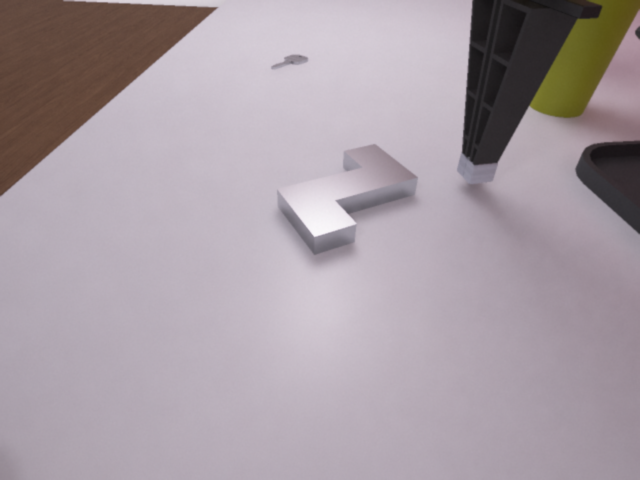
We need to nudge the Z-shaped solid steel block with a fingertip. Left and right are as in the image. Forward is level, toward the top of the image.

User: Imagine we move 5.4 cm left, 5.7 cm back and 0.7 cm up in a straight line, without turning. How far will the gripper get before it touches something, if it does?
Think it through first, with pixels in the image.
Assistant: Path of the gripper's tip: [474, 176] to [418, 211]
Height above the table: 0.9 cm to 1.6 cm
Nothing is in the way.
Answer: All the way
